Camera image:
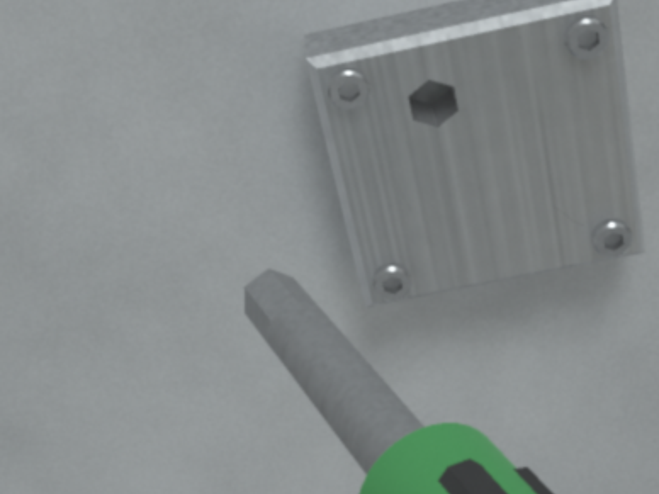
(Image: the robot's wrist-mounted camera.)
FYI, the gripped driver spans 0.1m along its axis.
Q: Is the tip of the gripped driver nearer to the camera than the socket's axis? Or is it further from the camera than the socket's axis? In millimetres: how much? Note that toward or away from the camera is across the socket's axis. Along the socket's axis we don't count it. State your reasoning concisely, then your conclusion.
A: Tip at [267, 293], socket at [433, 103]
Gap along the axis ≈ 45.8 mm
Pushed straight in, it lands at [269, 137]
Its miss has a component of 12.4 px further from the camera
Scale that way ≈ 5.82 px/mm
Offset = 12.4 / 5.82 = 2.1 mm
Final answer: 2.1 mm further
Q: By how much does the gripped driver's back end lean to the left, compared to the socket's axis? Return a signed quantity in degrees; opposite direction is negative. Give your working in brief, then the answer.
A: Tip at [267, 293]
30 mm back along its center line: [368, 417]
If it were straight, that would be at [266, 449]
The difference has a component of 105.1 px to the right
At about 9.61 px/mm, that's 105.1 / 9.61 = 10.9 mm
Its back end leans asin(10.9 / 30) = 21° that way, so its tip points to the left
Final answer: -21
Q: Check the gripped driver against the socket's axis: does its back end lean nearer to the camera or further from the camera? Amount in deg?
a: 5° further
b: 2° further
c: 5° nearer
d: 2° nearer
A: d
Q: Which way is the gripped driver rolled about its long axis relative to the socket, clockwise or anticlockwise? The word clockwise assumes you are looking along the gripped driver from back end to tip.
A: clockwise
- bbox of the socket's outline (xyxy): [408, 80, 458, 126]
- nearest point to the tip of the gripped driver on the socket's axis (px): [475, 253]
